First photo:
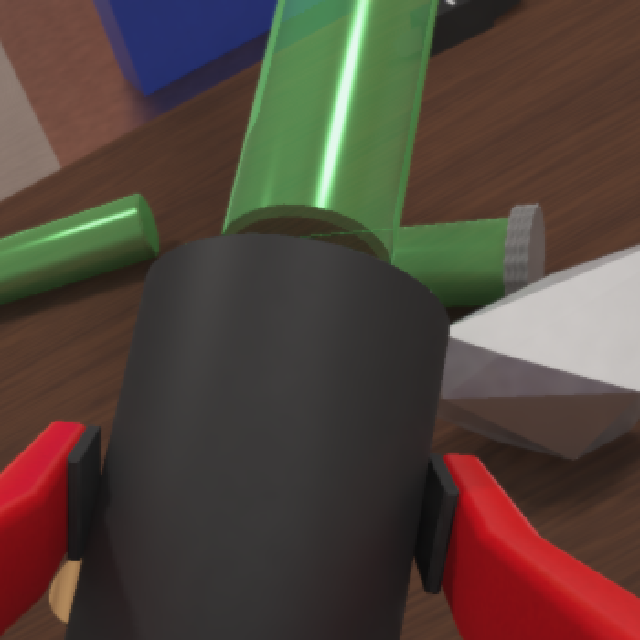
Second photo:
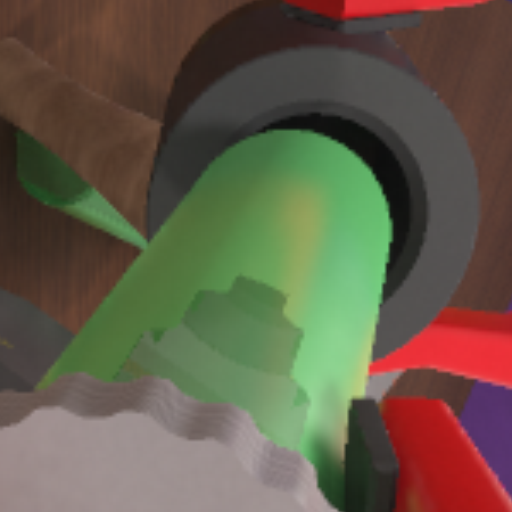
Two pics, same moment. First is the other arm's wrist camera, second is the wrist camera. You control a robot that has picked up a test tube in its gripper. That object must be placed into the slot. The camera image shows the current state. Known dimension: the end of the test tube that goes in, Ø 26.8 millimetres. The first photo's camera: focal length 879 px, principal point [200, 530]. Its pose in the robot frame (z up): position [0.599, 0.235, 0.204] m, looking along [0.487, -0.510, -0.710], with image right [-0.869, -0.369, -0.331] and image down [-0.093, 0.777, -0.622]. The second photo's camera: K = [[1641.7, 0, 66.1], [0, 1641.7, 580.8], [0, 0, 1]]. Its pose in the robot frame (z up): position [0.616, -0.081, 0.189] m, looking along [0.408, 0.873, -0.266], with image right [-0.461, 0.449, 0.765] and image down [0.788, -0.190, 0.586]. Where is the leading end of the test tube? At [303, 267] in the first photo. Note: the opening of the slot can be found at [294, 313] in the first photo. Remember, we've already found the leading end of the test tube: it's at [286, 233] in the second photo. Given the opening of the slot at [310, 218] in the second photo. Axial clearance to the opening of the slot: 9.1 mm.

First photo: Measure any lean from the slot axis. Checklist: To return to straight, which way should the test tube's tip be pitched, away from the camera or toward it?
The tip should be pitched 7° away from the camera.
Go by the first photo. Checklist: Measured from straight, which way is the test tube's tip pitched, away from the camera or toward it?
The tip is pitched 7° toward the camera.
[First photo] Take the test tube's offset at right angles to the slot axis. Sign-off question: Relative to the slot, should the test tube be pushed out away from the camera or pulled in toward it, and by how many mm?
In toward the camera, 4 mm
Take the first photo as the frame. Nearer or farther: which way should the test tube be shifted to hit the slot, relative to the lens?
Nearer
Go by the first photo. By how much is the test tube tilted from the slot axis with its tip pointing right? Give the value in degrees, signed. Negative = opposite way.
-1
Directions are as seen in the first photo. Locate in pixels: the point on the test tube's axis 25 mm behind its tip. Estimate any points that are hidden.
[330, 137]
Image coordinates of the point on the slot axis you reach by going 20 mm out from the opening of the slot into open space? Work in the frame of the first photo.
[318, 191]
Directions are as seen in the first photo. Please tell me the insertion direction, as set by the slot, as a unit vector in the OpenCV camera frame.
[-0.20, 0.97, -0.17]
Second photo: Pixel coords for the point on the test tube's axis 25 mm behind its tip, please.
[267, 277]
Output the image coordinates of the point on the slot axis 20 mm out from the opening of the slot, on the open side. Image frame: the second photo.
[317, 253]
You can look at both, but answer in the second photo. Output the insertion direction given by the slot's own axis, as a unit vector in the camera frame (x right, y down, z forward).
[0.09, -0.42, 0.90]
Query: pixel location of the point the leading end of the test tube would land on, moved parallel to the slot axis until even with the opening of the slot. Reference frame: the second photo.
[284, 218]
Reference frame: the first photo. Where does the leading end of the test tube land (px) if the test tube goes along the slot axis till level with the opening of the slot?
[292, 322]
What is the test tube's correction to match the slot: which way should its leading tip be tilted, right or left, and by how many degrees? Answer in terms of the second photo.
Left, 7 degrees
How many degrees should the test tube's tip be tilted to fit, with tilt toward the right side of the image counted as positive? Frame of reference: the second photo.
-7°
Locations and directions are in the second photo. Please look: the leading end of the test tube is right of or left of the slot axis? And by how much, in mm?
Left, 4 mm
